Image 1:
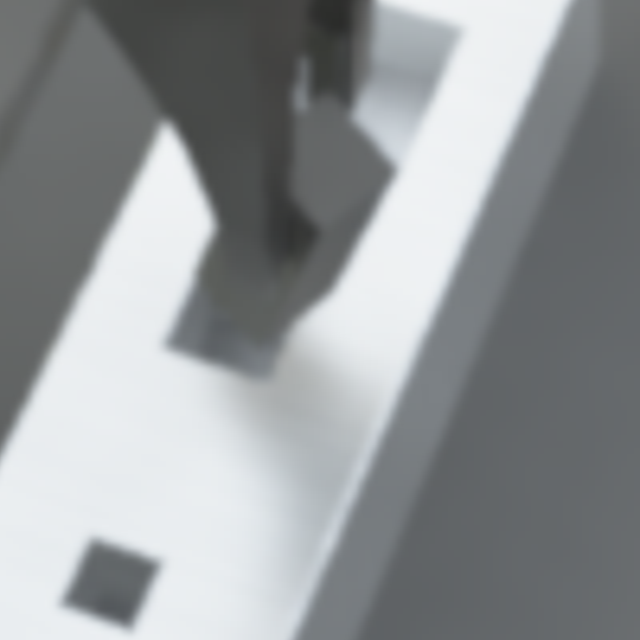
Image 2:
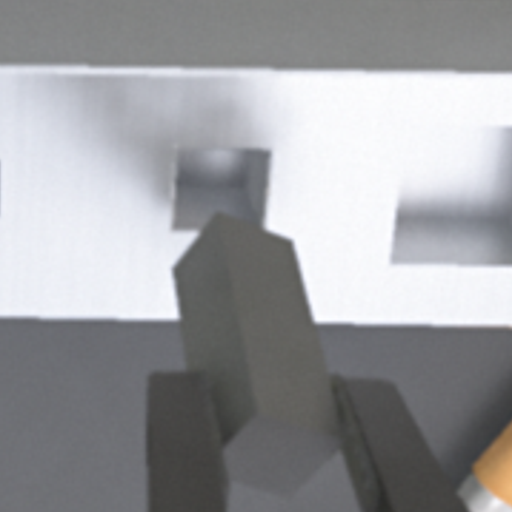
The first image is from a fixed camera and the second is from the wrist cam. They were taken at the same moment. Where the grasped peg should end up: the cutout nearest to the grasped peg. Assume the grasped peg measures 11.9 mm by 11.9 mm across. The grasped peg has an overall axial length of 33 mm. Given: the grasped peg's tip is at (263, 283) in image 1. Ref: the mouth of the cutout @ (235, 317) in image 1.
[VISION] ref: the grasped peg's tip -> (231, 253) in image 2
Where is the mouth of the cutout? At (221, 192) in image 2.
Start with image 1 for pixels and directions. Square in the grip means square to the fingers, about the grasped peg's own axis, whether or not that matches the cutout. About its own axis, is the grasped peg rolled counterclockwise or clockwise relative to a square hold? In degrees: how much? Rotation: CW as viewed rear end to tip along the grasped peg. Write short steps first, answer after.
Across its tip, its midline runs from (229, 245) to (297, 322)
Square in the fingers, that would run from (215, 261) to (310, 306)
So it's rolled about 26° clockwise
=> Clockwise, 26 deg
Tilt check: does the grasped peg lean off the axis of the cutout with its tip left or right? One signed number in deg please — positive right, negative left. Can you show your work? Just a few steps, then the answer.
Tip at (263, 283)
30 mm back along its center line: (319, 170)
If it were straight, that would be at (248, 145)
The difference has a component of 67.9 px right
At about 9.27 px/mm, that's 67.9 / 9.27 = 7.3 mm
Its rear end leans asin(7.3 / 30) = 14° that way, so its tip points left
=> -14
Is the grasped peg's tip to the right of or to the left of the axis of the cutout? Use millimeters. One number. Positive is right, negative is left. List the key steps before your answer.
Tip at (263, 283), cutout at (235, 317)
Gap along the axis ≈ 10.0 mm
Pushed straight in, it lands at (267, 327)
Its miss has a component of 31.2 px right
Scale that way ≈ 8.67 px/mm
Offset = 31.2 / 8.67 = 3.6 mm
=> 3.6
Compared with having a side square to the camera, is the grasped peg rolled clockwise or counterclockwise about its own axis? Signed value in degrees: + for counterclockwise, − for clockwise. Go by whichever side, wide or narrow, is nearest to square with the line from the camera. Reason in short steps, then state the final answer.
Across its tip, its midline runs from (229, 245) to (297, 322)
Square to the camera, that would run from (216, 260) to (309, 307)
So it's rolled about 24° clockwise
=> -24
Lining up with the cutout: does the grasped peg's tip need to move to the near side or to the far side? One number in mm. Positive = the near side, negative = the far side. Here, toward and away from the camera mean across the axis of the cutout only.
-1.8
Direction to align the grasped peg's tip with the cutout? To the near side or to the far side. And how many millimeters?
Far side, 1.8 mm
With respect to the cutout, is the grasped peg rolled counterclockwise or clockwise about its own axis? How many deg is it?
Clockwise, 25 deg
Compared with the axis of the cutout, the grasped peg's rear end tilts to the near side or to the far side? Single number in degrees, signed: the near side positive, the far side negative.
7
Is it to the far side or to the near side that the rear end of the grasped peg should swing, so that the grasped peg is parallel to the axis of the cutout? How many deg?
Far side, 7 deg
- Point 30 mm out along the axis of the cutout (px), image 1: (219, 182)
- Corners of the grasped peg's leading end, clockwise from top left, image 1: (190, 274), (267, 216), (335, 293), (259, 352)
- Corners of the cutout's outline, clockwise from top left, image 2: (177, 149), (272, 151), (264, 234), (171, 233)
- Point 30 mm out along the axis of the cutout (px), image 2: (260, 306)
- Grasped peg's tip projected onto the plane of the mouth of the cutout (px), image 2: (220, 218)
